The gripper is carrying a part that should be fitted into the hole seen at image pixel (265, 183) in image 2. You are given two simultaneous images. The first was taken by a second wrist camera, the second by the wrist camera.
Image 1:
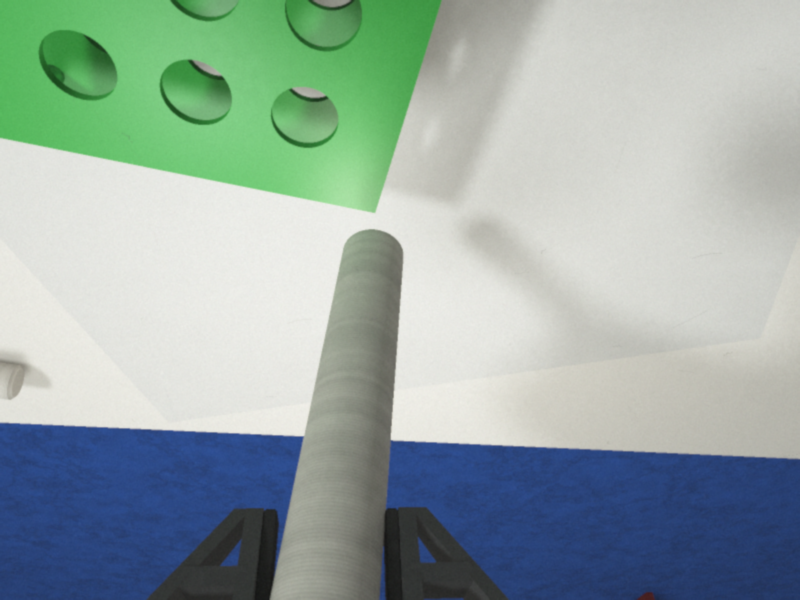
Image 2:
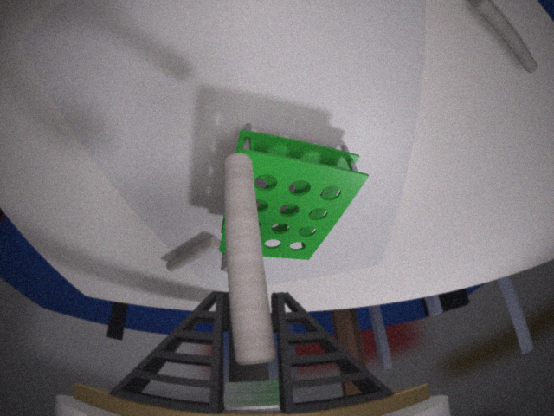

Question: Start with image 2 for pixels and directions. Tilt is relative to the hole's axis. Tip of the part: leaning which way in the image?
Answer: Left

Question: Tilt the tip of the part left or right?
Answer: Right

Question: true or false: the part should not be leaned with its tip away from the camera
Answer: false

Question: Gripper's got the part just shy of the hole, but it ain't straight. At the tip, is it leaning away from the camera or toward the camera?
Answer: Toward

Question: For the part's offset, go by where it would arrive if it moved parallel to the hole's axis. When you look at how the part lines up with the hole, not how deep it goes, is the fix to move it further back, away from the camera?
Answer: Yes
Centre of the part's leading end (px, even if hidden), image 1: [373, 251]
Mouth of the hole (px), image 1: [304, 118]
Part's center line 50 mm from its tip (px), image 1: [349, 422]
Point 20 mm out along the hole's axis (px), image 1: [296, 172]
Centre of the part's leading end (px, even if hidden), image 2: [237, 161]
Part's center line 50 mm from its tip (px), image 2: [244, 252]
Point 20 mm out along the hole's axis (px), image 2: [266, 207]
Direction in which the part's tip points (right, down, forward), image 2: [-0.14, -0.82, 0.56]
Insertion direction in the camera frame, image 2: [-0.07, -0.76, 0.65]
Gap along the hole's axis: 12.1 mm
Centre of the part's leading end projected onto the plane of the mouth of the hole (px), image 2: [238, 147]
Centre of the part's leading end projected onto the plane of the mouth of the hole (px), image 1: [373, 218]
